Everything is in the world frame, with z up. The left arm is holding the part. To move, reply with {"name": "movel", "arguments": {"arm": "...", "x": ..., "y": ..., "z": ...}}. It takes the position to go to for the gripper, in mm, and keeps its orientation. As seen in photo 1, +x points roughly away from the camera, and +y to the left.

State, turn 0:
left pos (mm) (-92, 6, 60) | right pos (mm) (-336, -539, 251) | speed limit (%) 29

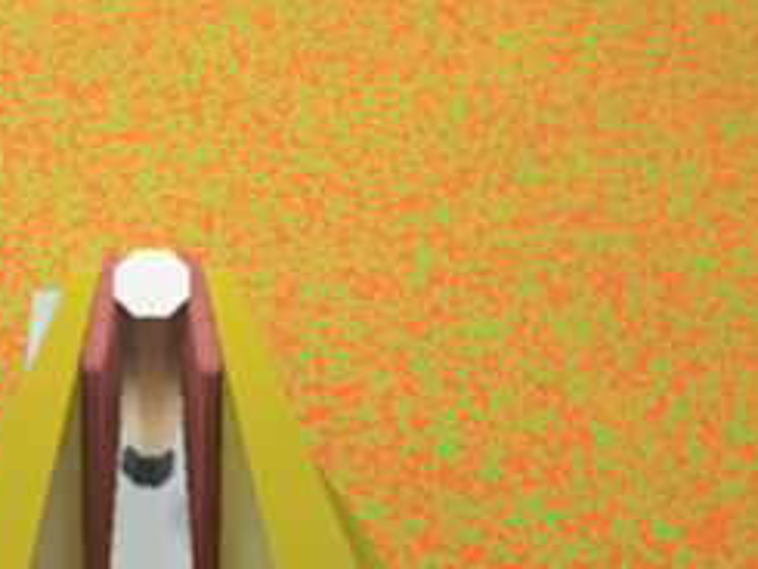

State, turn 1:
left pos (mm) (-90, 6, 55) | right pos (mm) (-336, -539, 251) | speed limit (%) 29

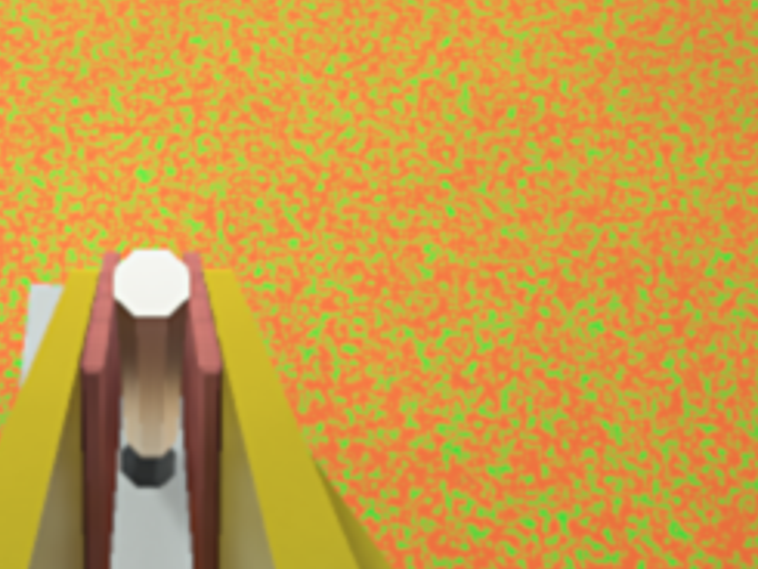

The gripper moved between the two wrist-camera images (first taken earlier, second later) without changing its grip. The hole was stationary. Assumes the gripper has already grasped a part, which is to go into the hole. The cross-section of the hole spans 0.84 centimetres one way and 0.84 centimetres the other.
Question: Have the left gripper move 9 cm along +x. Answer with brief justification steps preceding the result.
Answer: Now at (-90, 6, 55)
Move by (90, 0, 0)
x: -90 + 90 = 0
y: 6 + 0 = 6
z: 55 + 0 = 55
Answer: {"name": "movel", "arguments": {"arm": "left", "x": 0, "y": 6, "z": 55}}

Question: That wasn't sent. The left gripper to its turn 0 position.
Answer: {"name": "movel", "arguments": {"arm": "left", "x": -92, "y": 6, "z": 60}}

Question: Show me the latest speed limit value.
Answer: 29%
